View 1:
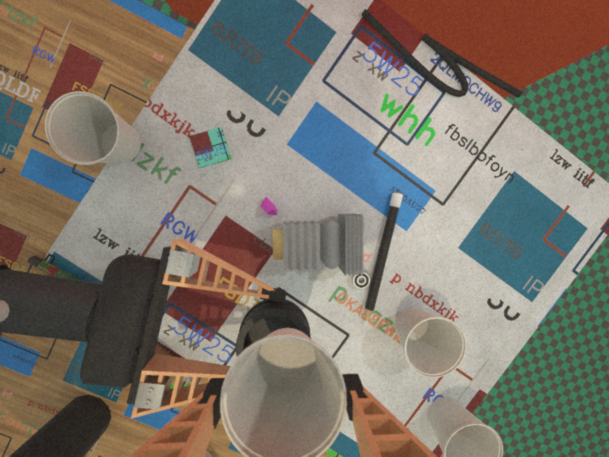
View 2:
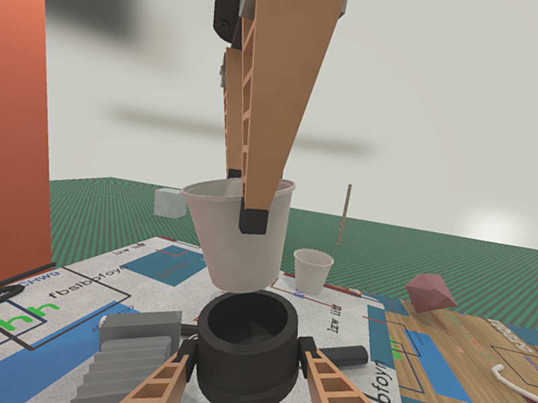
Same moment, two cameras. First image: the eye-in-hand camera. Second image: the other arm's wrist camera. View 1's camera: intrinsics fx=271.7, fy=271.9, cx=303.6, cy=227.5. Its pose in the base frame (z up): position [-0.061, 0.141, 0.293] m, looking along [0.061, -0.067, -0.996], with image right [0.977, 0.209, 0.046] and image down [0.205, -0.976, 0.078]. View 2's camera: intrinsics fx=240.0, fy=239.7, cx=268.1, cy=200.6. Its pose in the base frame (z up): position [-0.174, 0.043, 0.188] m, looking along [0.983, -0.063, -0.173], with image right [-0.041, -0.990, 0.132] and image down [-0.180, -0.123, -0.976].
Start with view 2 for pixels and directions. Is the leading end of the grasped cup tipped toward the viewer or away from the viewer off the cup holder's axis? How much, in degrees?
3 degrees away
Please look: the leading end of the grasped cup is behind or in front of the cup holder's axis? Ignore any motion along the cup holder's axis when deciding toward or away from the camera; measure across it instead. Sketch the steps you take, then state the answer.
View 2: leading end at (245, 272), cup holder at (248, 314)
View 1: leading end at (287, 358), cup holder at (274, 346)
Let g be the gap along the axis, d the offset away from view 2's camera, and s the offset to the right in view 2
s ≈ -1.4 mm
In view 2 it looks 22.2 mm out along the axis: 0.82 g + 0.57 d = 22.2
In view 1 it looks 9.1 mm across the axis (right is positive): 1.0 d - 0.08 s = 9.1
Solving: g = 20.8 mm, d = 9.0 mm
Final answer: Behind
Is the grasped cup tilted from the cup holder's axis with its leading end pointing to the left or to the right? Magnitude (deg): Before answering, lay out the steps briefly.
Leading end at (245, 272)
50 mm back along its center line: (240, 188)
If it were straight, that would be at (244, 187)
The difference has a component of 4.4 px to the left
At about 1.85 px/mm, that's 4.4 / 1.85 = 2.4 mm
Its tail end leans asin(2.4 / 50) = 3° that way, so its leading end points to the right
Final answer: 3 degrees right
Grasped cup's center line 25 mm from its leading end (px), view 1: (285, 375)
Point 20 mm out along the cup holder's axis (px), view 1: (273, 358)
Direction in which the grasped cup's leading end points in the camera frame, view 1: [-0.03, 0.10, 0.99]
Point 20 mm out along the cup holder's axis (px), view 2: (248, 281)
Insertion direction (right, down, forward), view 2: [-0.01, 0.99, 0.17]
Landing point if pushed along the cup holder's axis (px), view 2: (245, 305)
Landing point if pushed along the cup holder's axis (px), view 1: (286, 346)
